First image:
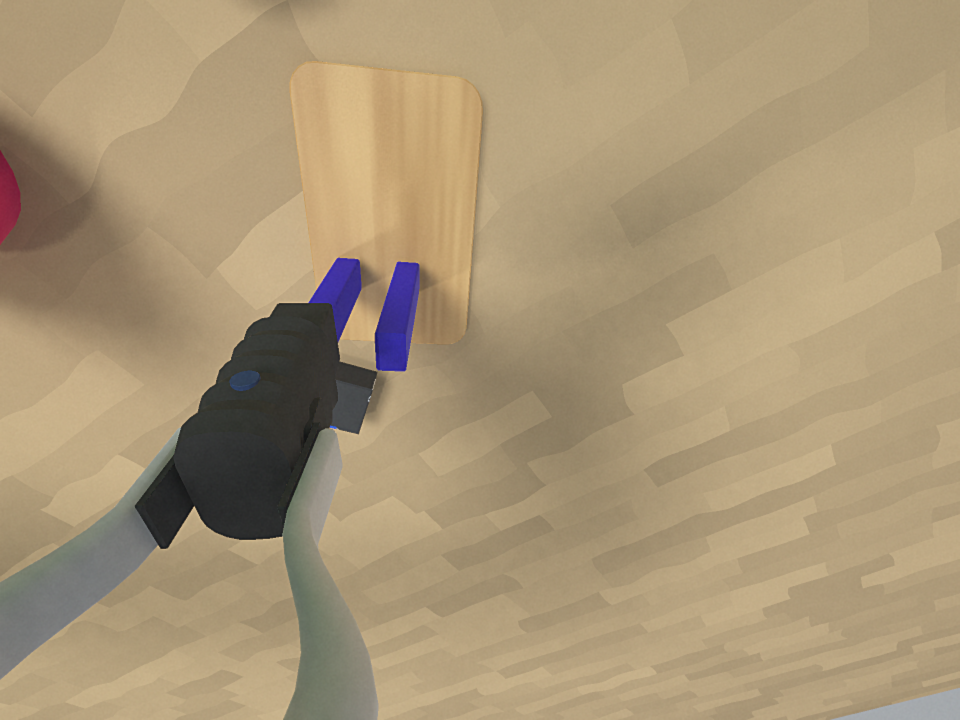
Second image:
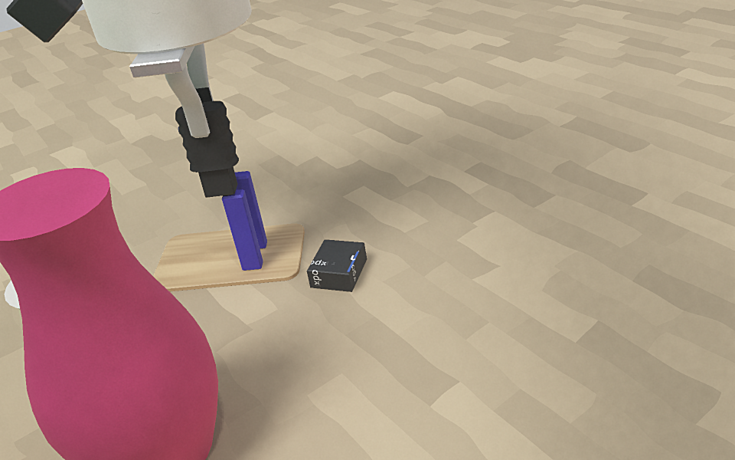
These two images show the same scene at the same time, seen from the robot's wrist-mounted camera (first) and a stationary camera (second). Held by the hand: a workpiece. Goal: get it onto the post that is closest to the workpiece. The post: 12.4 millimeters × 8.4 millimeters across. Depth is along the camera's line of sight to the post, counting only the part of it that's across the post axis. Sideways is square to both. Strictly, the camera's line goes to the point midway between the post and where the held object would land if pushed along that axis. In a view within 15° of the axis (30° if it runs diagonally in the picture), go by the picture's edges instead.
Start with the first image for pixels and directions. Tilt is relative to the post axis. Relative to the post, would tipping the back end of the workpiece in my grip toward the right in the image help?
No
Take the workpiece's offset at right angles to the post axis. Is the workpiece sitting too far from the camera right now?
No
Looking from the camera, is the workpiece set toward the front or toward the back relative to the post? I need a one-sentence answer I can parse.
It is set toward the front.
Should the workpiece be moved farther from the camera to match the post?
Yes
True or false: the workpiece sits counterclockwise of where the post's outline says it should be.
True.
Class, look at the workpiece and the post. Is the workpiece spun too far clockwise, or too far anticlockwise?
anticlockwise
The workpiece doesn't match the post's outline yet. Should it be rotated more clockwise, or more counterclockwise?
It should be rotated more clockwise.
